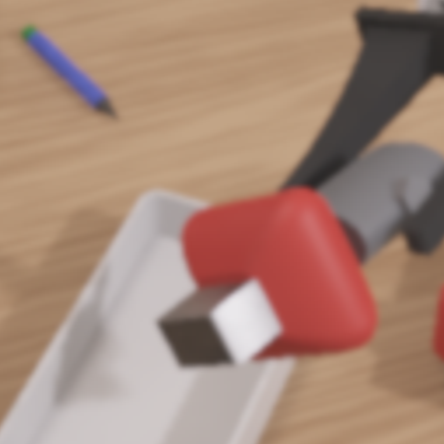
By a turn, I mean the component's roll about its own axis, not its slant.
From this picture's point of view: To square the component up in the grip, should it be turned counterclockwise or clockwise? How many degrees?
19° clockwise

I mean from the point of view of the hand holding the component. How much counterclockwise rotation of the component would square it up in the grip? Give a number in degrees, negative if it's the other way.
19

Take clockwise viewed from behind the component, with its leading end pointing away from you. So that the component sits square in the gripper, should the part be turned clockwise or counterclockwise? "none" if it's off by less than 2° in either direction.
counterclockwise

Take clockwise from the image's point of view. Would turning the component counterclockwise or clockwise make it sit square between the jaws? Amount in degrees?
19° clockwise
